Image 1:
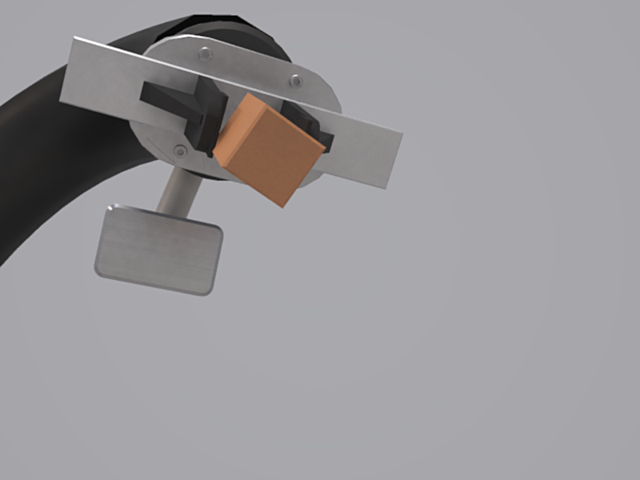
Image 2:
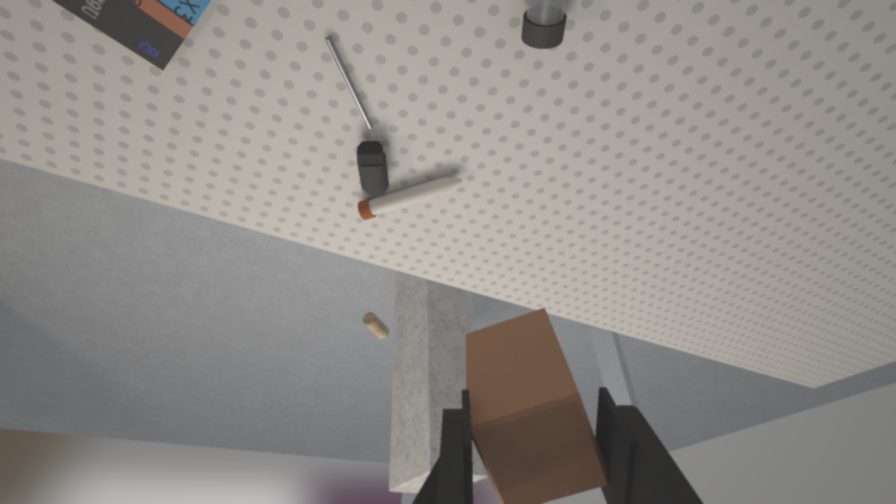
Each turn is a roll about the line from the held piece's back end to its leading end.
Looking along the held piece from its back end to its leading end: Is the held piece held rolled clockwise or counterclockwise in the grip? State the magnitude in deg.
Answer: 20° counterclockwise
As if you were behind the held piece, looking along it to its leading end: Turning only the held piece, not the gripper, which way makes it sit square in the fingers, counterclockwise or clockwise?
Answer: Clockwise
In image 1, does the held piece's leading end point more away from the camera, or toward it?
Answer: Toward
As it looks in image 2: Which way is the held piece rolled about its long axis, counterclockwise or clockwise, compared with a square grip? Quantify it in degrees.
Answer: 20° counterclockwise
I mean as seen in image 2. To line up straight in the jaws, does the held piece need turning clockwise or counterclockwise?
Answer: Clockwise
